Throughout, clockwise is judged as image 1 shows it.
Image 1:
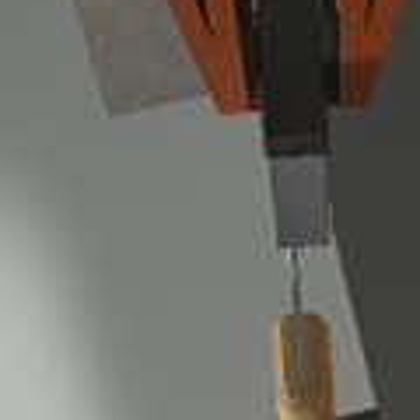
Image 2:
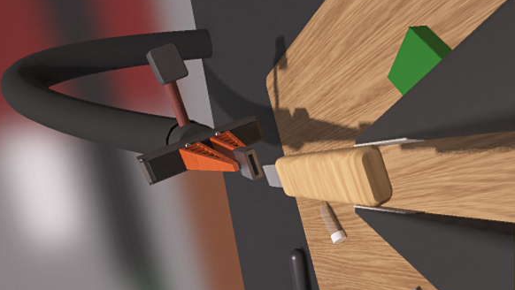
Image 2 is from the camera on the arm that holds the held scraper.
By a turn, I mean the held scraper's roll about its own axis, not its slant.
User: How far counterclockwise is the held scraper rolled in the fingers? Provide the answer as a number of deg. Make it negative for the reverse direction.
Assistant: -22
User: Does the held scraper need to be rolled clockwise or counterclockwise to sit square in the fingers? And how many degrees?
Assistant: counterclockwise, 22 degrees
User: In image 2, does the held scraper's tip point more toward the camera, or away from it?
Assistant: away
